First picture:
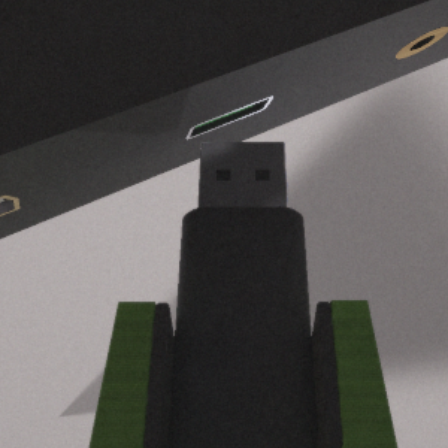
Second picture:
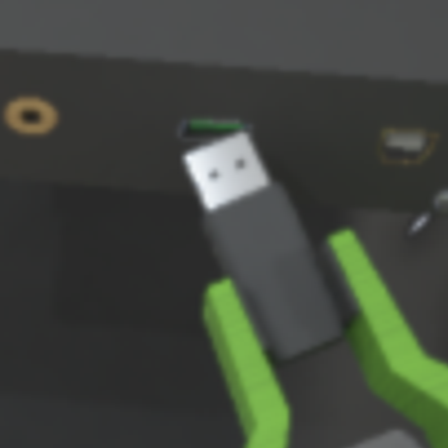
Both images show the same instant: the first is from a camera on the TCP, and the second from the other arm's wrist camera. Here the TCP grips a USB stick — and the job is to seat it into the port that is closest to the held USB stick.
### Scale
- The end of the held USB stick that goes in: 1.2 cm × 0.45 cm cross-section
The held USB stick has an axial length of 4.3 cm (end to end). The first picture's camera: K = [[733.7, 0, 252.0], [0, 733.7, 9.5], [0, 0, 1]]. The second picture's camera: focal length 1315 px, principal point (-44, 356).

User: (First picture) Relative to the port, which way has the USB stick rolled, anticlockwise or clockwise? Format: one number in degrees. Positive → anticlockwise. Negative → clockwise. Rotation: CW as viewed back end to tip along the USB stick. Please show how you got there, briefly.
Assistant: Across its tip, its midline runs from (201, 150) to (284, 149)
Matched to the port, that would run from (201, 146) to (283, 153)
So it's rolled about 9° anticlockwise
Final answer: 9
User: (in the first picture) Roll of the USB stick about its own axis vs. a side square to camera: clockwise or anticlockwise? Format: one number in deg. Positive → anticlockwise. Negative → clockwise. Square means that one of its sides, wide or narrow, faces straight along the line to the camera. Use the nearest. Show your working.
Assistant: Across its tip, its midline runs from (201, 150) to (284, 149)
Square to the camera, that would run from (201, 150) to (284, 149)
So it's rolled about 0°
Final answer: 0
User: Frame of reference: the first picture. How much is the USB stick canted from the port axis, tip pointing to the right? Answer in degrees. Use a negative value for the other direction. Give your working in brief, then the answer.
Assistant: Tip at (242, 150)
30 mm back along its center line: (243, 367)
If it were straight, that would be at (340, 357)
The difference has a component of 87.0 px to the left
At about 8.26 px/mm, that's 87.0 / 8.26 = 10.5 mm
Its back end leans asin(10.5 / 30) = 20° that way, so its tip points to the right
Final answer: 20
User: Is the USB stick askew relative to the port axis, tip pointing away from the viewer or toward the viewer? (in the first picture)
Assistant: Away
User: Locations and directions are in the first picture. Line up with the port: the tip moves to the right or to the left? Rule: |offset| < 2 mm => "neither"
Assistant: neither
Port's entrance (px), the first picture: (229, 117)
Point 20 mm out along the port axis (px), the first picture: (291, 247)
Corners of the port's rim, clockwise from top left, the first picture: (194, 126), (270, 97), (262, 109), (189, 137)
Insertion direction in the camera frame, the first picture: [-0.43, -0.83, 0.35]
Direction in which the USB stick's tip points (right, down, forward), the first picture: [-0.01, -0.69, 0.72]
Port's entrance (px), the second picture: (215, 131)
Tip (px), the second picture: (214, 147)
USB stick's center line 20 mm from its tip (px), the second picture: (257, 240)
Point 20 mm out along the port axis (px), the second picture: (210, 214)
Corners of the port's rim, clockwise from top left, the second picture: (184, 120), (249, 125), (245, 142), (181, 137)
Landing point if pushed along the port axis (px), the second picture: (215, 127)
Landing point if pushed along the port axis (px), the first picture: (228, 120)
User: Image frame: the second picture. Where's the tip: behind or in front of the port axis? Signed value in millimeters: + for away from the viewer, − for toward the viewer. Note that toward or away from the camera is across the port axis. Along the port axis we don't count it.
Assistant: -1.1
